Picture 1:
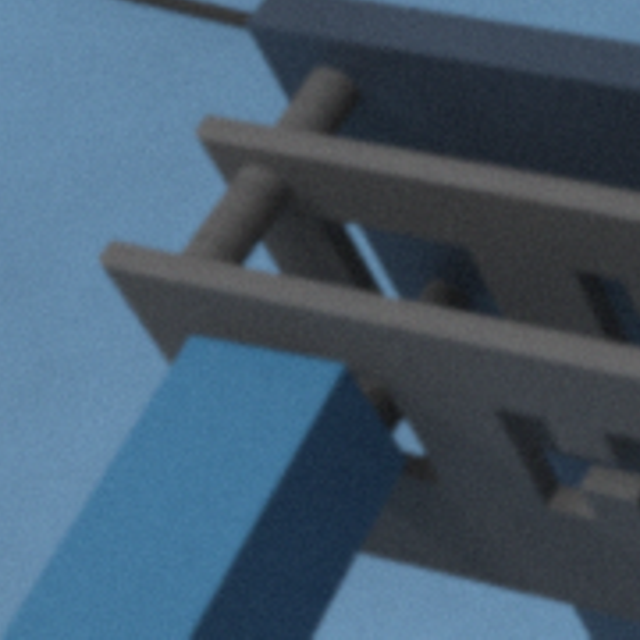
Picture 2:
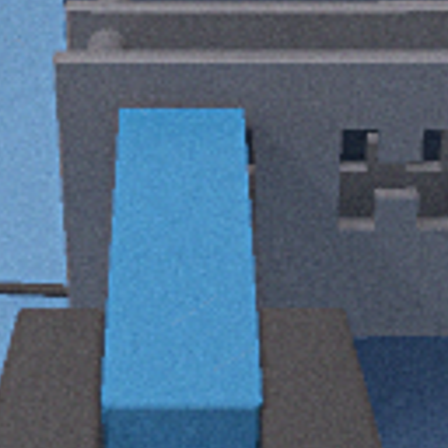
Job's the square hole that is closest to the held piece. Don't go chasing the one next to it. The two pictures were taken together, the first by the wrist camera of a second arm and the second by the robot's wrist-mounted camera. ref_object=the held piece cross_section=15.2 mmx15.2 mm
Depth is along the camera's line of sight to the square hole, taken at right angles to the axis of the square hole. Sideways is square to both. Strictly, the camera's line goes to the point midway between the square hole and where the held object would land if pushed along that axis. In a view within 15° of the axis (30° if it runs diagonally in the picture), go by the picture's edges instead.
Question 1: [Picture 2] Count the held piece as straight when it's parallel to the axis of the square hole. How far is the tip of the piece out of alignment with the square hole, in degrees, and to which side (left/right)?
2.1 degrees, left
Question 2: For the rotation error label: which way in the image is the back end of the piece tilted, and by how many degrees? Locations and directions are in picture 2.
Right, 2.1°
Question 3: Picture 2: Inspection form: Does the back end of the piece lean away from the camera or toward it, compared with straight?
The back end leans 2.3° away from the camera.
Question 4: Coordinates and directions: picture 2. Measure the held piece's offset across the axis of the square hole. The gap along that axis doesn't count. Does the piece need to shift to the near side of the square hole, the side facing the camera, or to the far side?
far
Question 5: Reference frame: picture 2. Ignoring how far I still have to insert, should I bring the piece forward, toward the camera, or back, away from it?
I should bring it back.
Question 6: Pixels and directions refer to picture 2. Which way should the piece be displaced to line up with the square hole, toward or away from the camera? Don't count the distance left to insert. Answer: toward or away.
away
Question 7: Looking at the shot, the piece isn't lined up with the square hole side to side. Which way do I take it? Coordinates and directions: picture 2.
Right
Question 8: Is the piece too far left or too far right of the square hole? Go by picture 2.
left
